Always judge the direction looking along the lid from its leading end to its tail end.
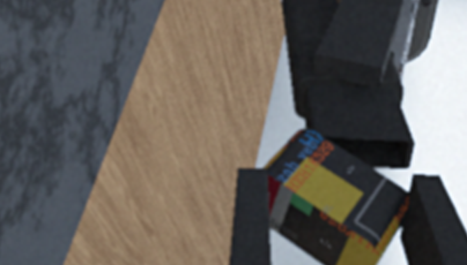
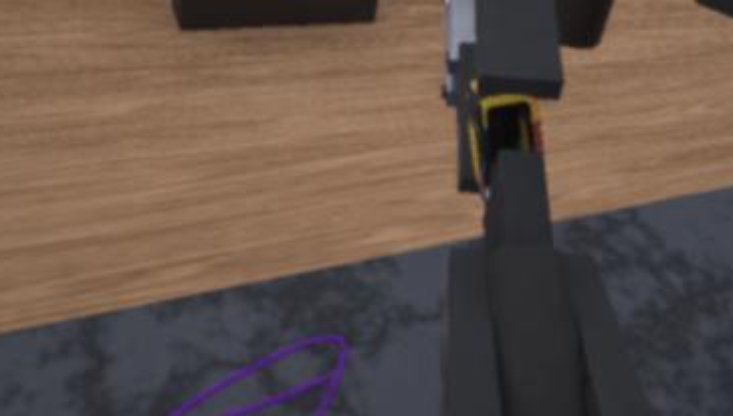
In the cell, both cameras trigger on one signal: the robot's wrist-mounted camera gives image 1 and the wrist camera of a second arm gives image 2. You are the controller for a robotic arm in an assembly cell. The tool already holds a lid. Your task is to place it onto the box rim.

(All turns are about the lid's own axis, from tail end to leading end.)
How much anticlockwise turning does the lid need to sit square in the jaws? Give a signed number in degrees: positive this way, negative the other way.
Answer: -10
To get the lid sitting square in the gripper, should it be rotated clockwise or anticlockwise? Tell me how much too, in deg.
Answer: Clockwise, 10 deg
